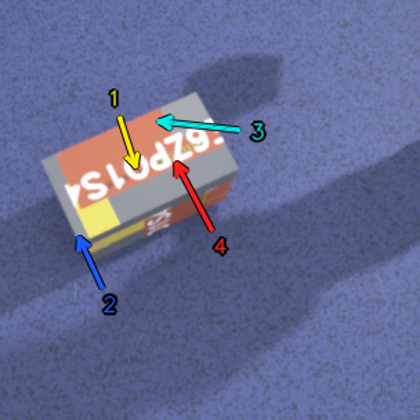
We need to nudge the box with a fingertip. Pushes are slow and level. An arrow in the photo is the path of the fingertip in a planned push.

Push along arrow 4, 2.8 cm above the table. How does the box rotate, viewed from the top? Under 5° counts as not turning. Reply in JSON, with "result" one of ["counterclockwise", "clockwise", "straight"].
{"result": "counterclockwise"}
